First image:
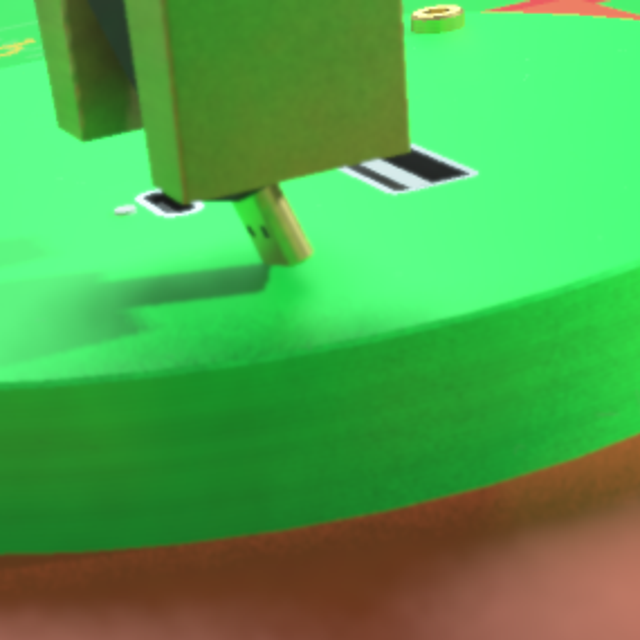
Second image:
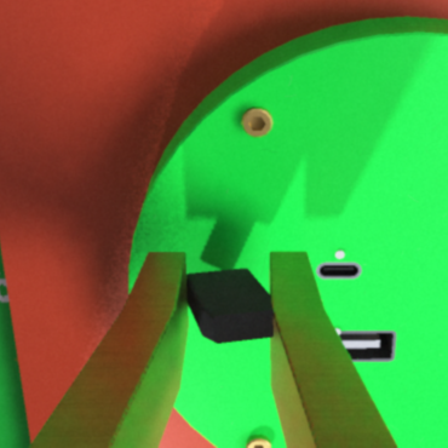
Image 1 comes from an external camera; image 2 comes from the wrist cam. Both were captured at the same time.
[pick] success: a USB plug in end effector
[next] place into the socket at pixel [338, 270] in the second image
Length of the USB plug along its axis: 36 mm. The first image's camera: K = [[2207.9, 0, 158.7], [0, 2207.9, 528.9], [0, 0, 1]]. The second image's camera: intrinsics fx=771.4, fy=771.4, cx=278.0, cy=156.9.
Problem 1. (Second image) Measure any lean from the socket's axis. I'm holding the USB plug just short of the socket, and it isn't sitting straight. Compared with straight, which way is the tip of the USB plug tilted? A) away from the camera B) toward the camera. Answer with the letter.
A

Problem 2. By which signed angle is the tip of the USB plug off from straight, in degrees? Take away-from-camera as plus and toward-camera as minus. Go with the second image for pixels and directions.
+17°

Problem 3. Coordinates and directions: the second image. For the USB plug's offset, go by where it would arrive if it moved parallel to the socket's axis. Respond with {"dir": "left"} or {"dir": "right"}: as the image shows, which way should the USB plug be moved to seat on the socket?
{"dir": "right"}

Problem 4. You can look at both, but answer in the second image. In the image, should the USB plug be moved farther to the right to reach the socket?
Yes

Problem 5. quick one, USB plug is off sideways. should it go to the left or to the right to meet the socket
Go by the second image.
to the right

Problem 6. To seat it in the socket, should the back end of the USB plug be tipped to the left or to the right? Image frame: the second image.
left
